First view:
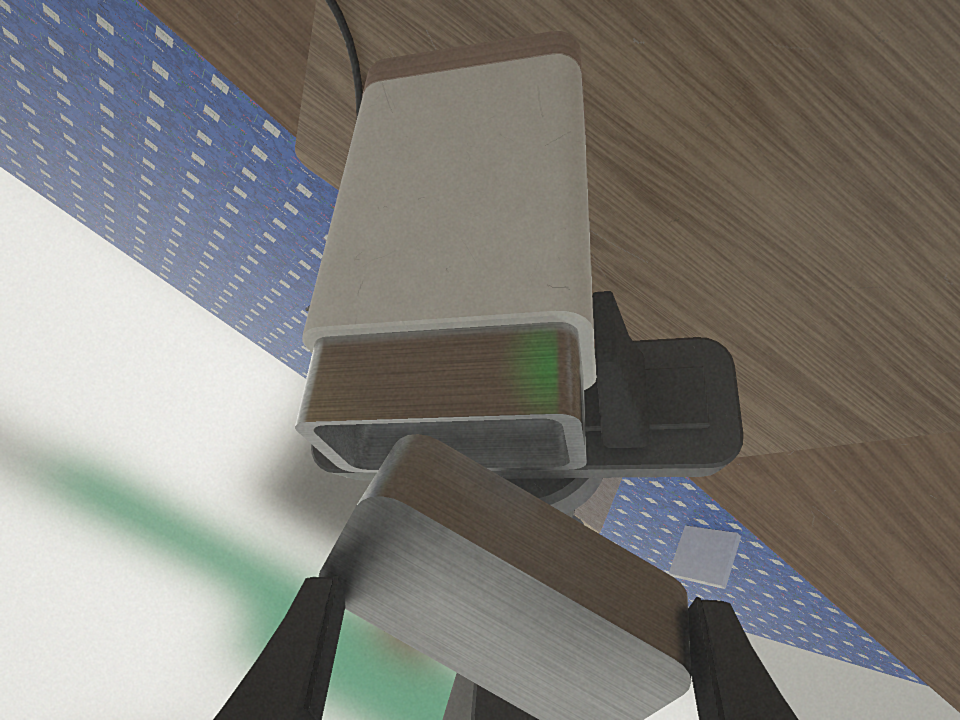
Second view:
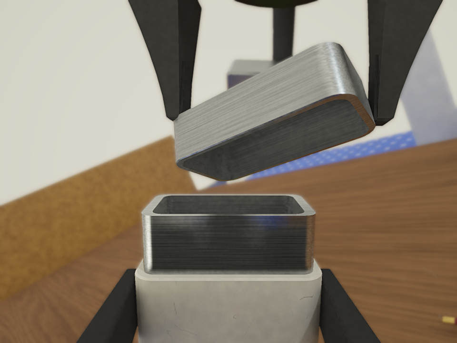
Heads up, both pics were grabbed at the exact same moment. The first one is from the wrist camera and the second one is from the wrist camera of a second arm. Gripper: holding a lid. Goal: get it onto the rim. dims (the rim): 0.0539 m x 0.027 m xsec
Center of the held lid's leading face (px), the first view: [513, 556]
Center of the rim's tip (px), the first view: [444, 447]
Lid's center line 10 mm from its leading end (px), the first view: [500, 601]
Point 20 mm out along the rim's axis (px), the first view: [434, 551]
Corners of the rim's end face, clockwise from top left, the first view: [287, 422], [579, 413], [587, 469], [344, 472]
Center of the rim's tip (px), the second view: [228, 203]
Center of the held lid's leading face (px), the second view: [271, 148]
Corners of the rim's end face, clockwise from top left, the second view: [157, 194], [299, 194], [319, 215], [137, 215]
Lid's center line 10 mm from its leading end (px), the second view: [266, 120]
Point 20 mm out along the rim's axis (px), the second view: [228, 144]
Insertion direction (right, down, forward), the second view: [0.00, 0.99, 0.17]
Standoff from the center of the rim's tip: 19.2 mm
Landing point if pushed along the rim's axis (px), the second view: [269, 208]
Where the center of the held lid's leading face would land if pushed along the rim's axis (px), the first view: [516, 457]

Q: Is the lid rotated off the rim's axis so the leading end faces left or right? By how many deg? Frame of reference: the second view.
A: Right, 8°

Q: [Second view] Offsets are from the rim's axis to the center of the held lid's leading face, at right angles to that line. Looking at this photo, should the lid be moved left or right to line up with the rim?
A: It should be moved left.

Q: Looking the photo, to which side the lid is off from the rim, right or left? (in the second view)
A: Right

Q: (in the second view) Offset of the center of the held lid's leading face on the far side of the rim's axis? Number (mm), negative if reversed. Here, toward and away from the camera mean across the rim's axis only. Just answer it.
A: -5.2

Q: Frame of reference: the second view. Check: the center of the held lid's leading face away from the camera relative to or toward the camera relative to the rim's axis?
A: Toward

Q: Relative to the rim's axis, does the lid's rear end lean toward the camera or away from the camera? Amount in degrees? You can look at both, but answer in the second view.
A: Away, 30°

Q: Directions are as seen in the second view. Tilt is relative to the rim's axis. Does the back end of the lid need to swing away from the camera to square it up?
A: No

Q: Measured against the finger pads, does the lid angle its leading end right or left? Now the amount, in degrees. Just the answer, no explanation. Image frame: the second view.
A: Right, 12°

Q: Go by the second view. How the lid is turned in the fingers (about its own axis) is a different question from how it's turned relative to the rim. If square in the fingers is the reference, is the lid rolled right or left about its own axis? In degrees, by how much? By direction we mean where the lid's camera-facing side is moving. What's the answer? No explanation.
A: Left, 25°

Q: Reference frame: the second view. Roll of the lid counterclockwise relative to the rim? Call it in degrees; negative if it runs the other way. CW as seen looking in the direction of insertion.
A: -34
